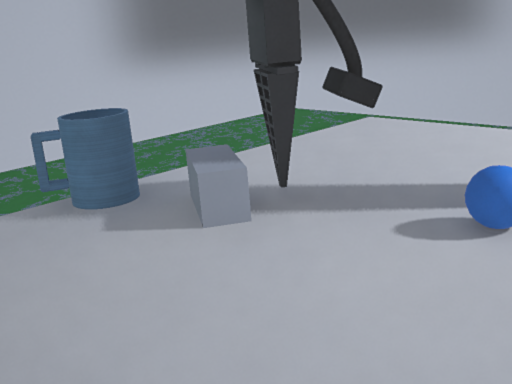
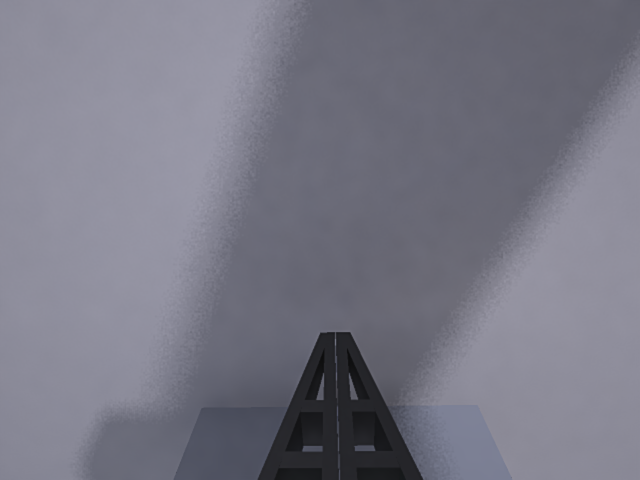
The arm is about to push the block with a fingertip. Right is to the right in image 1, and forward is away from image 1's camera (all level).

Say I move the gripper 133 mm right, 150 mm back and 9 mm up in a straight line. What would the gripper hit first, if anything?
Nothing
